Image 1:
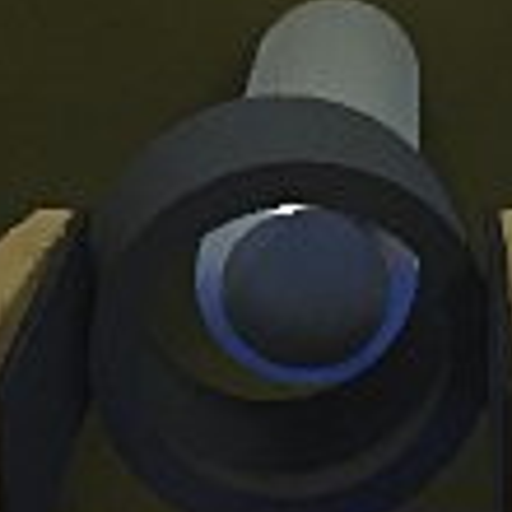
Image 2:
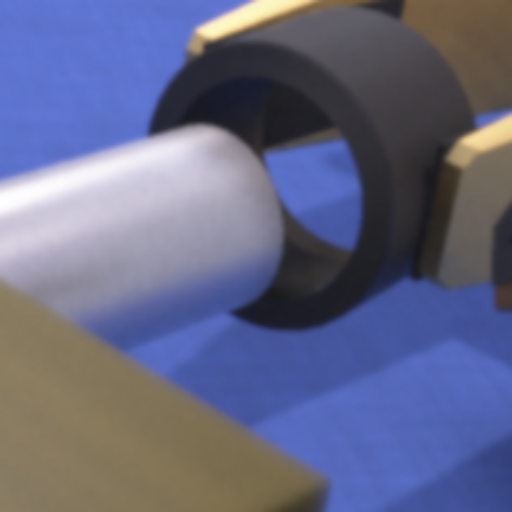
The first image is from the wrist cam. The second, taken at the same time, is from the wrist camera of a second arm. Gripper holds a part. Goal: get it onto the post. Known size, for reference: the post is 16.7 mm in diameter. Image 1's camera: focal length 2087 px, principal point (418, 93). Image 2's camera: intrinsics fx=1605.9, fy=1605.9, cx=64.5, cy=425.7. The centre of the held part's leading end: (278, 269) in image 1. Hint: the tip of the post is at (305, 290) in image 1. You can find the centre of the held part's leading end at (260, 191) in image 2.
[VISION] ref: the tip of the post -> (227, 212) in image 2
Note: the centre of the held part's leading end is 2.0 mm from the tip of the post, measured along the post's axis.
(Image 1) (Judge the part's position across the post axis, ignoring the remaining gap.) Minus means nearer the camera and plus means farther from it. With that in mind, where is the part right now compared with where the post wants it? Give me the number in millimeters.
-2.0 mm

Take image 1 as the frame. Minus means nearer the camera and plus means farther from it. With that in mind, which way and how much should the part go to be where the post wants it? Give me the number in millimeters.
+2.0 mm

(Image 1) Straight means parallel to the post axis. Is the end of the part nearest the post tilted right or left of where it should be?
left

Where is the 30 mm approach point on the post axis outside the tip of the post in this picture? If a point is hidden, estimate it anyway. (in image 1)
(279, 472)

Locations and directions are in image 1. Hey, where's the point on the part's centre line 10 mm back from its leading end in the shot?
(288, 322)

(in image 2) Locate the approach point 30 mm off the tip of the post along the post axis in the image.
(428, 143)

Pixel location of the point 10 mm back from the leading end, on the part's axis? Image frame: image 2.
(320, 162)

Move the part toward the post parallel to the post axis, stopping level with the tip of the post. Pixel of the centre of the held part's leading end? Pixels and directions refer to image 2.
(246, 196)

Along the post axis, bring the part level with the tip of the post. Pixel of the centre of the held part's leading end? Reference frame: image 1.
(279, 260)
